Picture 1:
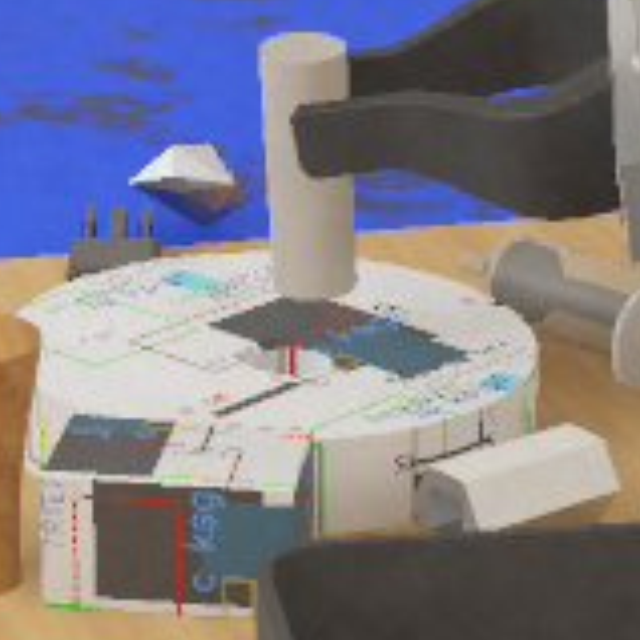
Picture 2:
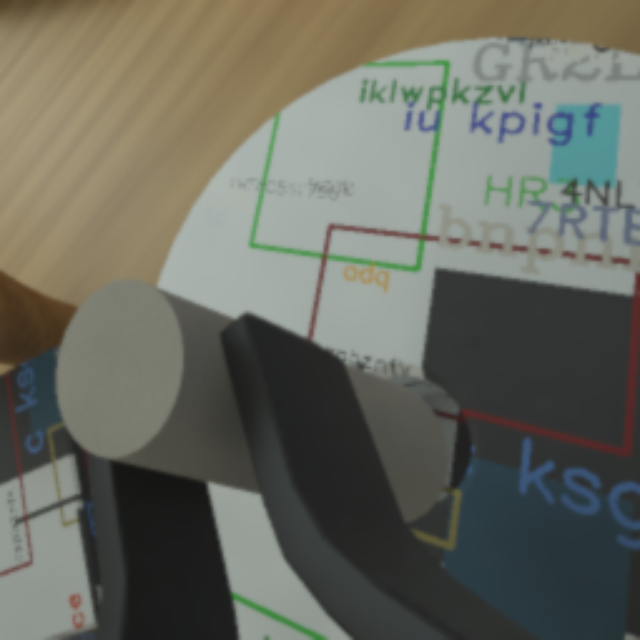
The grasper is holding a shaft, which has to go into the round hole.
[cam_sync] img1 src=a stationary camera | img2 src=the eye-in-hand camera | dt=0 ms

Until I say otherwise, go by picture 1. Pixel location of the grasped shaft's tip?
[315, 283]
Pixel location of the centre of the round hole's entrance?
[290, 356]
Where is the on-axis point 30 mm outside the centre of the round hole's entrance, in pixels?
[290, 214]
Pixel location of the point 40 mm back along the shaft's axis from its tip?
[305, 94]
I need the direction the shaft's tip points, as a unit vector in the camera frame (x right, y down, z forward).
[-0.03, 0.85, 0.52]
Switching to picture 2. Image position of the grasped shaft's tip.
[382, 450]
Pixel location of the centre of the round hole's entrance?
[404, 436]
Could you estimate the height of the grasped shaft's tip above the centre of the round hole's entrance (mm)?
15.3 mm
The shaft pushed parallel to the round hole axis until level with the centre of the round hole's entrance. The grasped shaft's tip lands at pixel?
[431, 467]
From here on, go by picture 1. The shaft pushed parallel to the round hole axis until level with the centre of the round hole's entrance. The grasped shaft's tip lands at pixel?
[315, 354]
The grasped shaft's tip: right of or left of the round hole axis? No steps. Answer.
right
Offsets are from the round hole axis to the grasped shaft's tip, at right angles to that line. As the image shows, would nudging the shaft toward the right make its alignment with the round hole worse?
Yes
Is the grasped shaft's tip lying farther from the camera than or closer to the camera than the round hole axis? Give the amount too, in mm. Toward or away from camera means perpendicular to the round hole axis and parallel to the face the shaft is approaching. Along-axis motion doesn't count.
farther, 1.2 mm
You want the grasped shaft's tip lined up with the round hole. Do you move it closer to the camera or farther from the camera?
closer
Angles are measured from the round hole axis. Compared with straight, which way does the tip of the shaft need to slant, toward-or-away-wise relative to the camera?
Toward the camera
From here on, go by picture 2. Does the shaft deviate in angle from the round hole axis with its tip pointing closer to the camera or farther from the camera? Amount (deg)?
closer, 5°
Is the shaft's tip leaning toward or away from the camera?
It's leaning toward the camera.
